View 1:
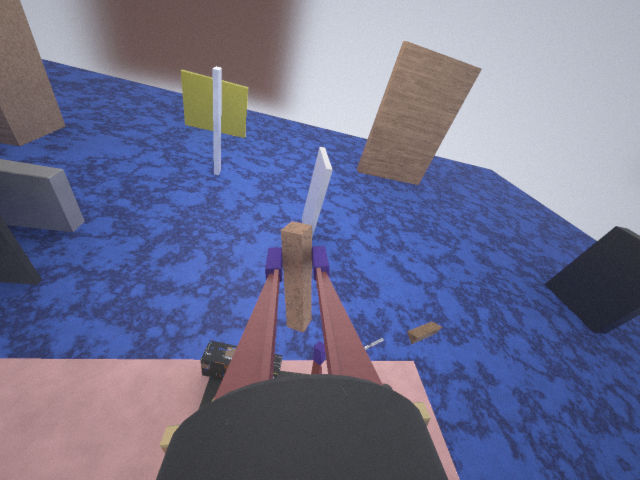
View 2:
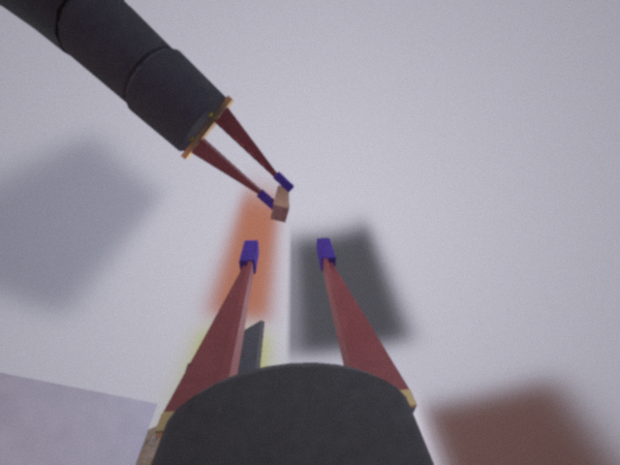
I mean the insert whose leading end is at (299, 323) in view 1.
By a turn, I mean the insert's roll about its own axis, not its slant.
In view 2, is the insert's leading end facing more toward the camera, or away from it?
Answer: Toward

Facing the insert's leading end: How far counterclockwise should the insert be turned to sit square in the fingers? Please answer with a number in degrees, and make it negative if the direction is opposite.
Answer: -28

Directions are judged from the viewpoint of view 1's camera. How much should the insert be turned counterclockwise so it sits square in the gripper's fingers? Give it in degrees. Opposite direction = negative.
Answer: 28
